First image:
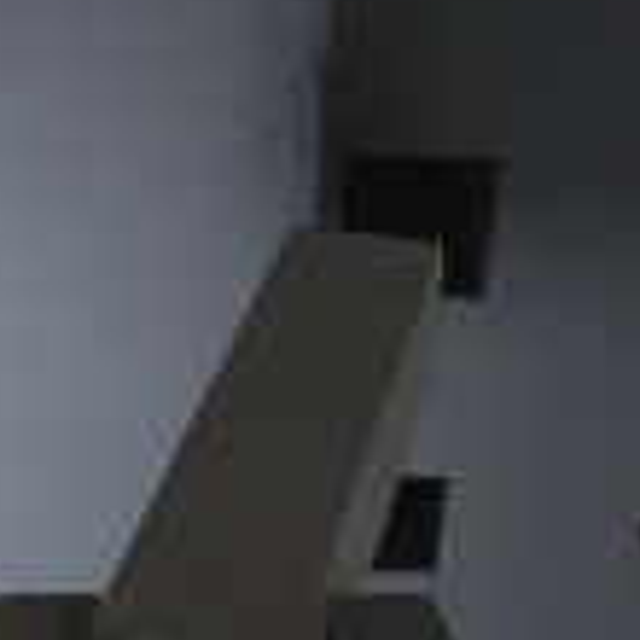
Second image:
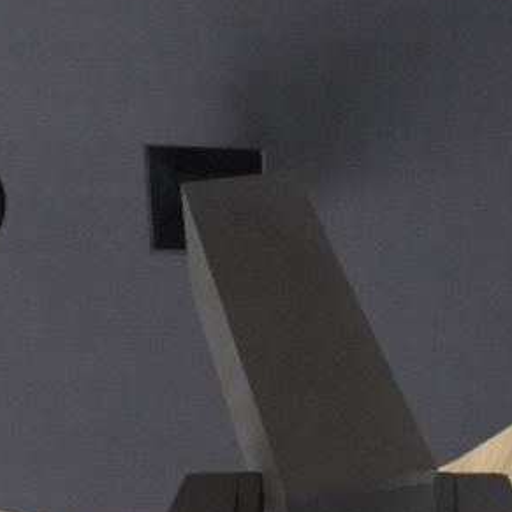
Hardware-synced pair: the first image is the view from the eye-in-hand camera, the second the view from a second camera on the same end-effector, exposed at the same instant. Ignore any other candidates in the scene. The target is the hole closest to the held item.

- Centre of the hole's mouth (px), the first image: [414, 231]
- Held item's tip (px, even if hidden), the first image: [364, 300]
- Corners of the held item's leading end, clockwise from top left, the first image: [299, 230], [436, 246], [426, 368], [296, 351]
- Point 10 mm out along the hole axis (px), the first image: [423, 288]
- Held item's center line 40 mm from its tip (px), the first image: [251, 574]
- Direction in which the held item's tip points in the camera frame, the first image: [0.25, -0.63, 0.74]
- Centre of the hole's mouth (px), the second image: [206, 202]
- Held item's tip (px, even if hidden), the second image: [240, 226]
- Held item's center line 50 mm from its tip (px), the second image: [346, 498]
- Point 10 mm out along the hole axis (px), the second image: [199, 243]
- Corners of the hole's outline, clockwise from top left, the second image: [147, 148], [261, 152], [262, 254], [154, 251]
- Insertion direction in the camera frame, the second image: [0.00, -0.65, 0.76]
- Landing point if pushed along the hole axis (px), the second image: [245, 190]
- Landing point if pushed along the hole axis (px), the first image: [358, 248]
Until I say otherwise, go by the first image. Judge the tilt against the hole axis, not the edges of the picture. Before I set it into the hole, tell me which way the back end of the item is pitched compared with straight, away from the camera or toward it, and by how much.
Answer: Toward the camera by 3.5°
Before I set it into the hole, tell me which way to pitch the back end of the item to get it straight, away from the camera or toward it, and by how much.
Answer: Away from the camera by 3.5°
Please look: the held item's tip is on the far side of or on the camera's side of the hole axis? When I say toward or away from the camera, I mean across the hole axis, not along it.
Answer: Far side
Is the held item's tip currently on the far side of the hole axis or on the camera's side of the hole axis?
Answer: Far side
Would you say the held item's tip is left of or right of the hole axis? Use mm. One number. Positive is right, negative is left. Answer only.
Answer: -5.0
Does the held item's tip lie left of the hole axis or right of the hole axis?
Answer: Left
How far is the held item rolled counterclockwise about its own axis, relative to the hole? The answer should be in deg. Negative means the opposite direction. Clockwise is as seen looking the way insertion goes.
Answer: 2.0
